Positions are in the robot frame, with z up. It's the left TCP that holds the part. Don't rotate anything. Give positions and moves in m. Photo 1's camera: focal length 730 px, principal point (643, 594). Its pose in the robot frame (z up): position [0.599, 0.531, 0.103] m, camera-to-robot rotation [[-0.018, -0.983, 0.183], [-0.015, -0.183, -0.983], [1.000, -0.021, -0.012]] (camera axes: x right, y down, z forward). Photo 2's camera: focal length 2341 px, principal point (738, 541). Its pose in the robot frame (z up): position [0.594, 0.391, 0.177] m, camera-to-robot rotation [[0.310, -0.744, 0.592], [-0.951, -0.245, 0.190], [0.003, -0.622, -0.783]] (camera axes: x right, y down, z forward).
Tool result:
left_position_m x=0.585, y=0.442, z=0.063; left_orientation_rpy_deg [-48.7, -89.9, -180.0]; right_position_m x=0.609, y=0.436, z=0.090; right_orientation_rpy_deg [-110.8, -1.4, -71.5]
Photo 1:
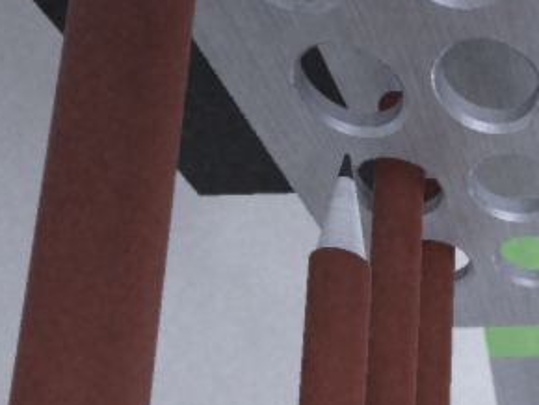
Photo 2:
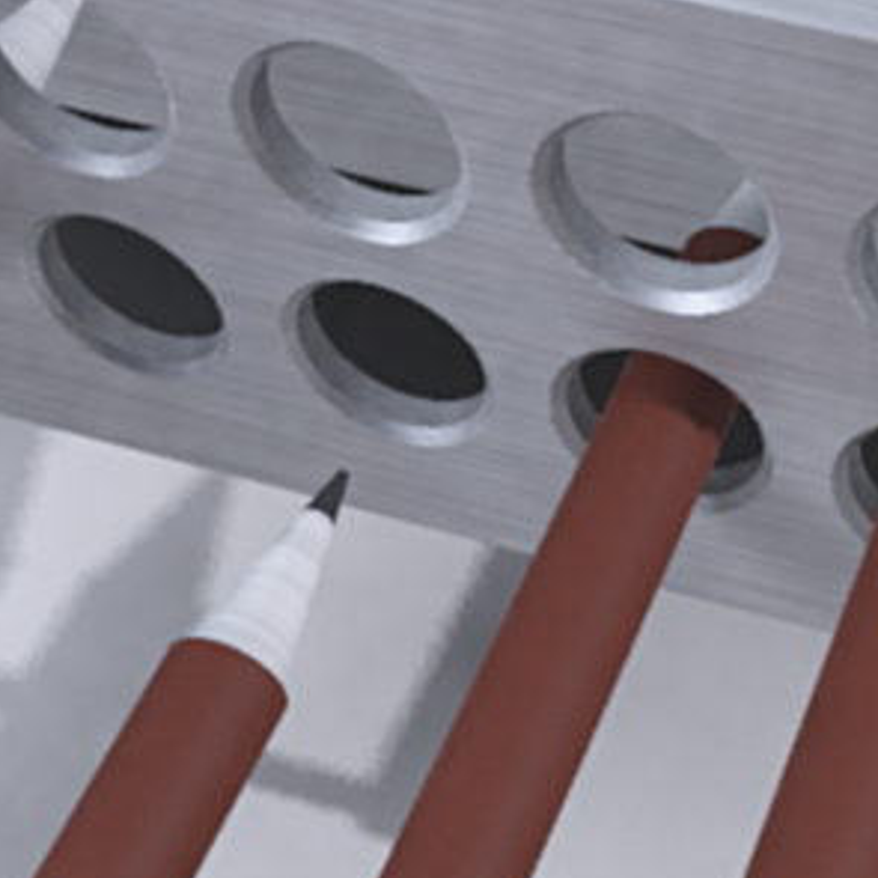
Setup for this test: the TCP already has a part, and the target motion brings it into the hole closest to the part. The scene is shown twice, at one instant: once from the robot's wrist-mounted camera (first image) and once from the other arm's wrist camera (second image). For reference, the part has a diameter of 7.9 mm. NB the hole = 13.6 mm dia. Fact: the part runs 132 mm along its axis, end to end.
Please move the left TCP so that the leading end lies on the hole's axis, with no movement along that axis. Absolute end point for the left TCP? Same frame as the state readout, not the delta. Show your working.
Now at x=0.585, y=0.442, z=0.063
Move by x=0.000, y=0.001, z=0.000
x: 0.585 + 0.000 = 0.585
y: 0.442 + 0.001 = 0.443
z: 0.063 + 0.000 = 0.063
Answer: x=0.585, y=0.443, z=0.063
